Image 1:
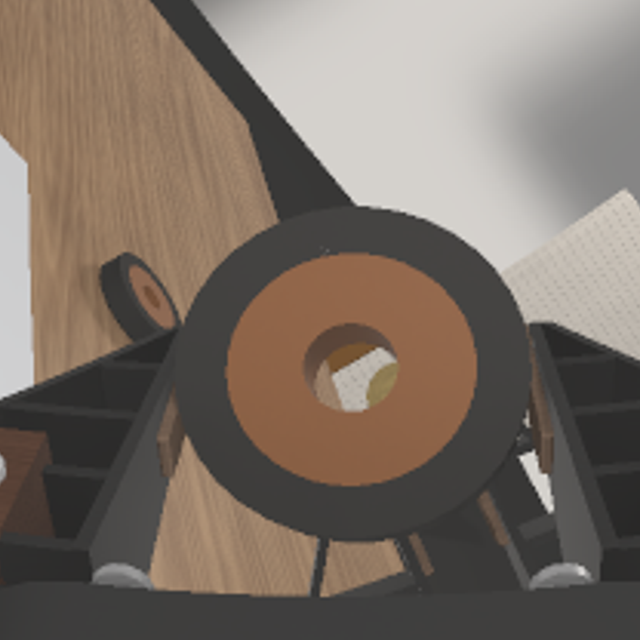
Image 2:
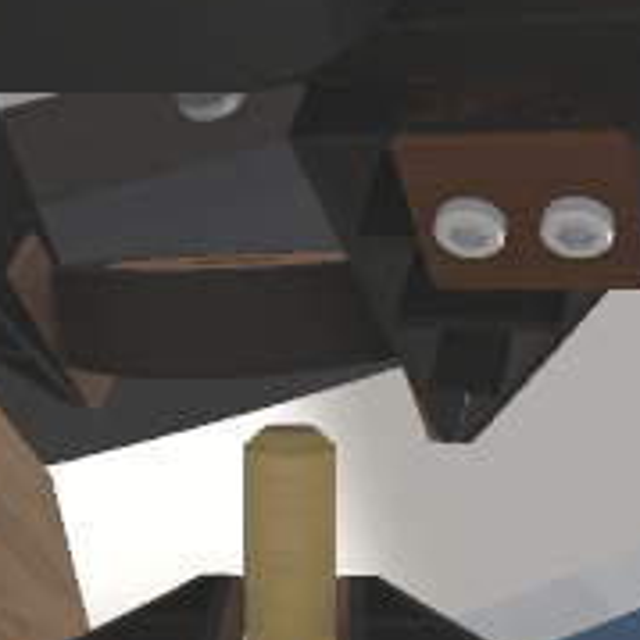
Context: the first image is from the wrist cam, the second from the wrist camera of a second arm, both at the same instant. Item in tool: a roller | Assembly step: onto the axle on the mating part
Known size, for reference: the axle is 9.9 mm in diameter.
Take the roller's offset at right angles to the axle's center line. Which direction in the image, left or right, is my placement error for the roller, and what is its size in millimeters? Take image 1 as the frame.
Left, 5.4 mm
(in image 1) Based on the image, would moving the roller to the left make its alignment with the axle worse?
Yes
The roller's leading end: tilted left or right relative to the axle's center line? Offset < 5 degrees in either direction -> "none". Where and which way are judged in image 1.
none
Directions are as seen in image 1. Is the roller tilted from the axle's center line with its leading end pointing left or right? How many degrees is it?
right, 3.7 degrees
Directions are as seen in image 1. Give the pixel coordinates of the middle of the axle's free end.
[405, 393]
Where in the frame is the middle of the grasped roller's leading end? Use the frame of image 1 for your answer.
[359, 384]
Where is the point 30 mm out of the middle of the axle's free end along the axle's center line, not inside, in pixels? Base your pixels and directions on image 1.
[405, 339]
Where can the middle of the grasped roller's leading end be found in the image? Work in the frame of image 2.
[241, 353]
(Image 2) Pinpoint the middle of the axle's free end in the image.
[289, 428]
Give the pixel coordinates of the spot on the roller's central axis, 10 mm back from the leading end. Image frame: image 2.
[236, 261]
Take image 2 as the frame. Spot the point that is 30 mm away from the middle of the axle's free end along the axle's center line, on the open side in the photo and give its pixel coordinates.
[290, 148]
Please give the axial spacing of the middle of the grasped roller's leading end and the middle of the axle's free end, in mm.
7.8 mm
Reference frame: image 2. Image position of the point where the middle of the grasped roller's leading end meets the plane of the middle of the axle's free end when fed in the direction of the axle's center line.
[241, 424]
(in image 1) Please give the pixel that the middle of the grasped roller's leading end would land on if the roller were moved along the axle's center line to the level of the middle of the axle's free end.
[362, 395]
